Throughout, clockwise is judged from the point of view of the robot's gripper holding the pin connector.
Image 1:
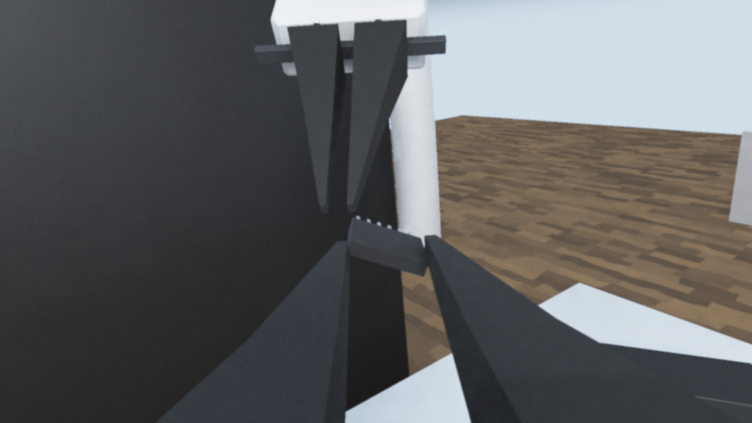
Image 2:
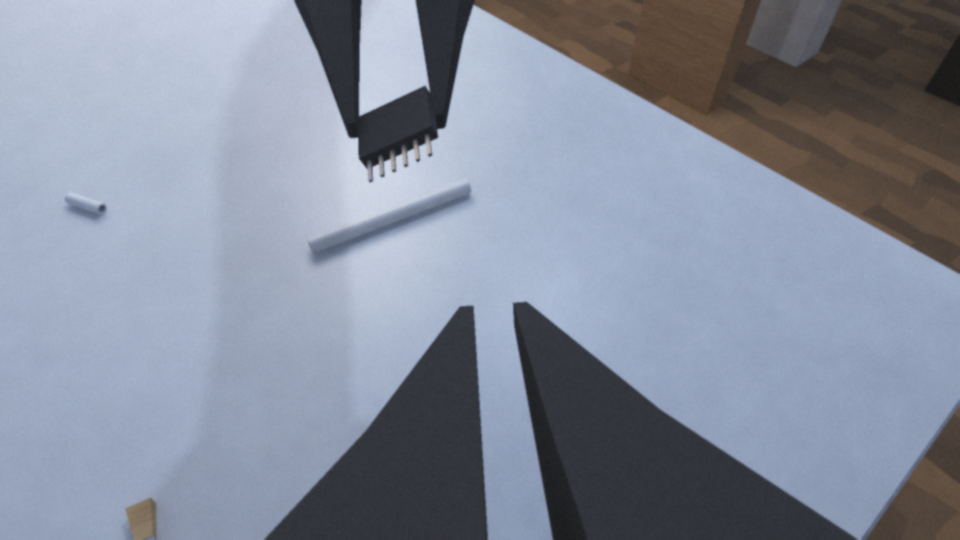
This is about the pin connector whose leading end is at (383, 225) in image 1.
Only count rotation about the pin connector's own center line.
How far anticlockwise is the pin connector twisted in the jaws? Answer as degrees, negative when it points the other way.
-22
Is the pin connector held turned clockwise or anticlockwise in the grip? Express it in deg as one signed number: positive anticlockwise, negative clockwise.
-22
